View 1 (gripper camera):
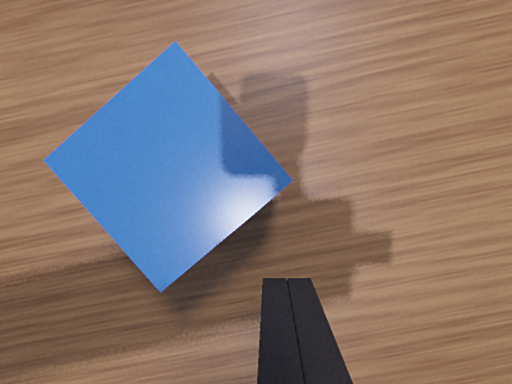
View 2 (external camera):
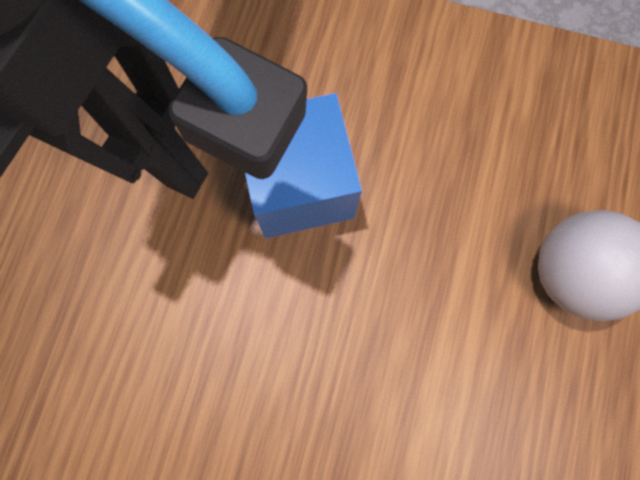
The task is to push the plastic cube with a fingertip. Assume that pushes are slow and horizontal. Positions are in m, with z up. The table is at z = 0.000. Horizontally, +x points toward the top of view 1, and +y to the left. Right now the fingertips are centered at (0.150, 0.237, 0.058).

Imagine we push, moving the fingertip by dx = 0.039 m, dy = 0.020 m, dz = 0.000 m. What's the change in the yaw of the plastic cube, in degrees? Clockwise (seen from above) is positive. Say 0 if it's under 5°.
-14

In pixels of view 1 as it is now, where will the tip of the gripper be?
(234, 198)

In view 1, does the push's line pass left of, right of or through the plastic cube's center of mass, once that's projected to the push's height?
Right of it

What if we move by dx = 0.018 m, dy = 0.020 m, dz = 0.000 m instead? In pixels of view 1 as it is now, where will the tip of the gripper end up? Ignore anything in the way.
(232, 255)

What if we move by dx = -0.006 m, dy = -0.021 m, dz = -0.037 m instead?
(319, 279)
